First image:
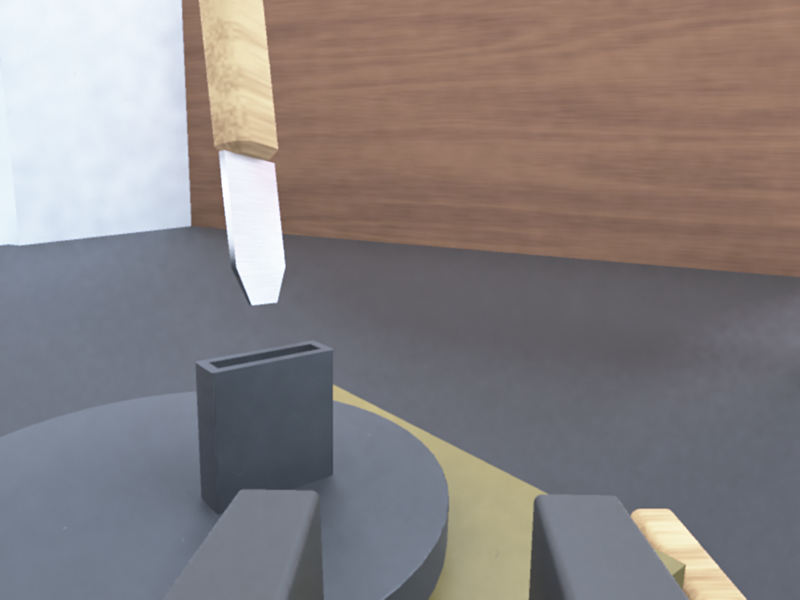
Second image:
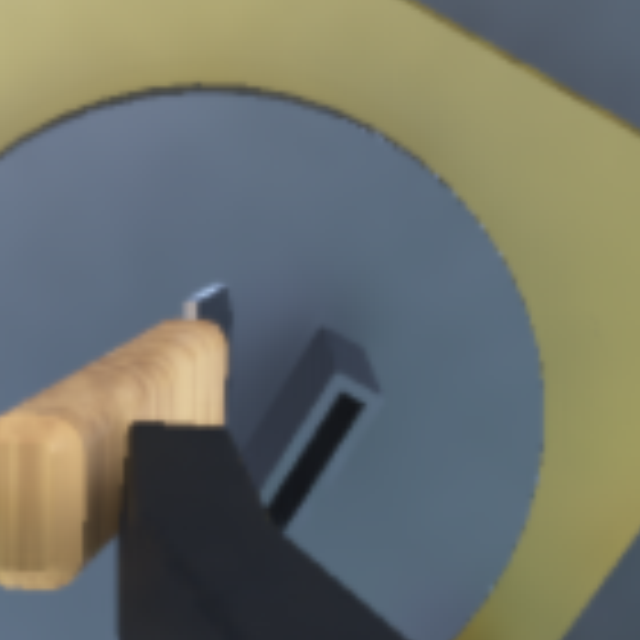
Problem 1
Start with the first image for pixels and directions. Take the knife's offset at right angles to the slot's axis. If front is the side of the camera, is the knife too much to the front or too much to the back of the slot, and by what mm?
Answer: Too much to the back, 21.0 mm.
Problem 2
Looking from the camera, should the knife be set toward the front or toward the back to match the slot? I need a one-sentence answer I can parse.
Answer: It should be set toward the front.
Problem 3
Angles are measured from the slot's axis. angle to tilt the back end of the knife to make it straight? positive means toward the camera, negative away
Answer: +12°
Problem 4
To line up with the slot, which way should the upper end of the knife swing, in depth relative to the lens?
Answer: Toward the lens
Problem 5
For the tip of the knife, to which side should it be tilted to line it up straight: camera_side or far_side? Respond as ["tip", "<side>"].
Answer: ["tip", "far_side"]
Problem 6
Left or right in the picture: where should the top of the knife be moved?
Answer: Right
